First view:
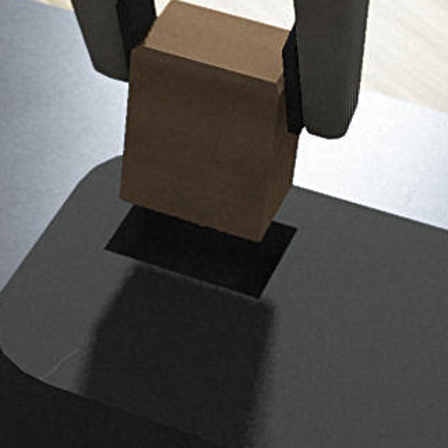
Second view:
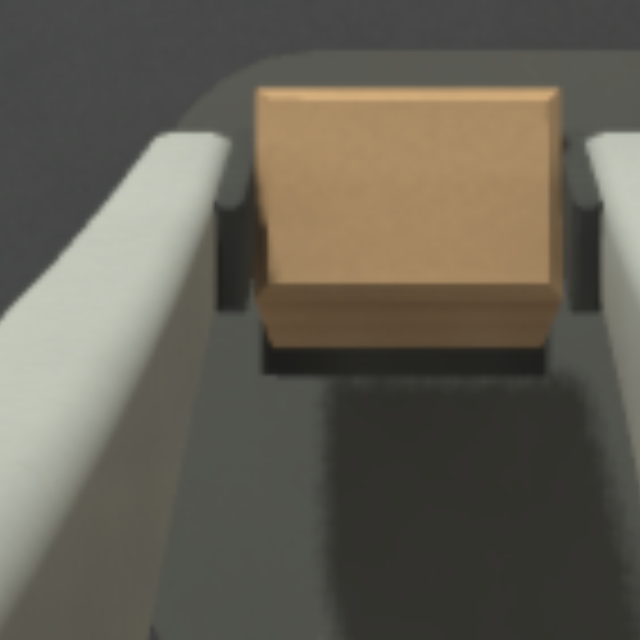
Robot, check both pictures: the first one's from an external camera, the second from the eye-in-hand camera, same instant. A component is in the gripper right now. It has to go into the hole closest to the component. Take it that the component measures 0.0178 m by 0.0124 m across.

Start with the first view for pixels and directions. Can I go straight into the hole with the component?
Yes. It's lined up and straight, so push it straight in.
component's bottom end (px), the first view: [206, 196]
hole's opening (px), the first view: [201, 238]
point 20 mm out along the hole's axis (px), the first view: [215, 109]
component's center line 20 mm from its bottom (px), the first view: [221, 62]
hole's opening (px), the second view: [406, 269]
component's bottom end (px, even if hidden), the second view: [407, 255]
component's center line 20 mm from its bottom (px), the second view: [408, 201]
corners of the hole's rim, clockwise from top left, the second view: [262, 165], [550, 165], [552, 376], [260, 376]
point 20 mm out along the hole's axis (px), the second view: [407, 220]
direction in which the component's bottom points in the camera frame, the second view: [-0.01, 0.18, 0.98]
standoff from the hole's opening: 7 mm
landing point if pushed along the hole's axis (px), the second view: [406, 270]
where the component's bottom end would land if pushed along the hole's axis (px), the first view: [201, 239]
